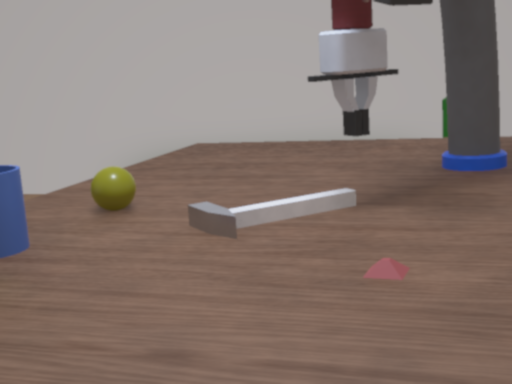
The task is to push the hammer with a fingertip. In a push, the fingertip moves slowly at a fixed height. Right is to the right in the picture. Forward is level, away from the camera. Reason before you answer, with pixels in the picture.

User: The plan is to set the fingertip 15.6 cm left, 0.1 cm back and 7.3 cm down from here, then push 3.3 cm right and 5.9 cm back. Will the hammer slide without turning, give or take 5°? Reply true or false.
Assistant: Center of mass: [221, 217]
Path: [220, 208] to [249, 217]
Looking along the push, its line passes 2.3 cm left of the center of mass.
Pushing on the left turns it clockwise.
Answer: false
